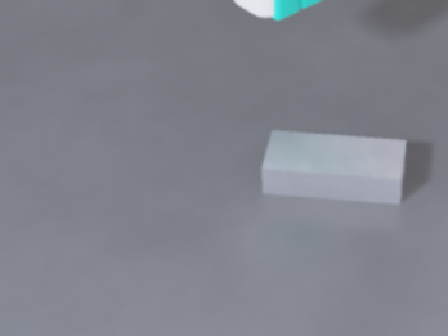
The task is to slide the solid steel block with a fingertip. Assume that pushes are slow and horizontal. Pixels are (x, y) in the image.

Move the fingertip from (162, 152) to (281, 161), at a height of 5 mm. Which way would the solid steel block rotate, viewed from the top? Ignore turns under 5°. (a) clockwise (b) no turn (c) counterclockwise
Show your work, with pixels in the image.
In the image, it goes mostly right.
The center of mass is at (334, 166).
The push's line passes through the center of mass.
Pushing right, through the center of mass, slides it with almost no turn.
Answer: b
